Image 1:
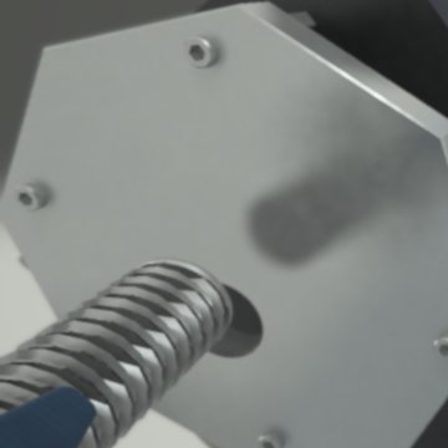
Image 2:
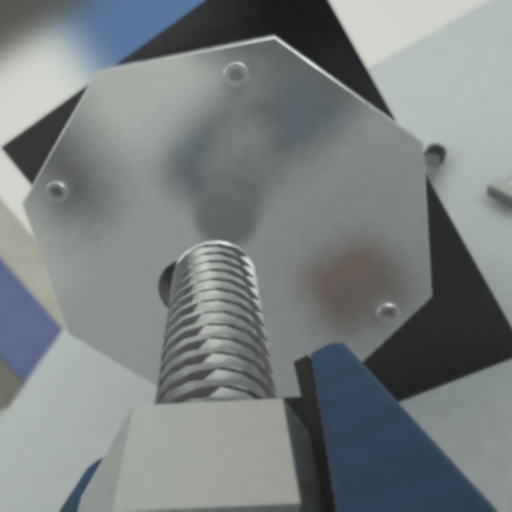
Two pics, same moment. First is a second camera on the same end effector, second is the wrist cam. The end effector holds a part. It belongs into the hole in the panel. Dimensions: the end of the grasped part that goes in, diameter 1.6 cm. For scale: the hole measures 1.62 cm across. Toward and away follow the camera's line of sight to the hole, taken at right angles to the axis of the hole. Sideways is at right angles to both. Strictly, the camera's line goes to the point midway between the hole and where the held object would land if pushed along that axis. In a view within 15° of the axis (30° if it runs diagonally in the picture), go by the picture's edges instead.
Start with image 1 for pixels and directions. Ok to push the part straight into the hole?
Not yet. Tilt the part's rear end 4° toward the top of the picture and 4° away from the viewer, pivoting on its tip. Move the part 6.2 mm toward the bottom of the picture and 11.9 mm away from the viewer. Then guide it straight in.
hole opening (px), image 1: [220, 320]
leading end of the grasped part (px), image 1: [182, 300]
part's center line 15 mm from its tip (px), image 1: [98, 370]
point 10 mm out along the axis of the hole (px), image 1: [174, 357]
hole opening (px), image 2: [193, 290]
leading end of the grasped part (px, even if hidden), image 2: [215, 274]
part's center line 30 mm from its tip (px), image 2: [215, 414]
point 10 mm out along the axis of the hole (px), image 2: [186, 319]
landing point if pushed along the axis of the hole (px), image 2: [220, 243]
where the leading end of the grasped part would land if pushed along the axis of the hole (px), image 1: [236, 262]
